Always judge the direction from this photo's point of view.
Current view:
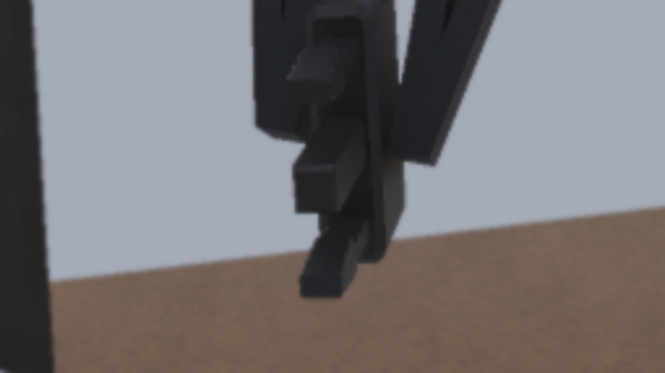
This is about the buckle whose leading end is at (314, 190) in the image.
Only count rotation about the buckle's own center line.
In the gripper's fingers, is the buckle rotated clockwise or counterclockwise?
counterclockwise
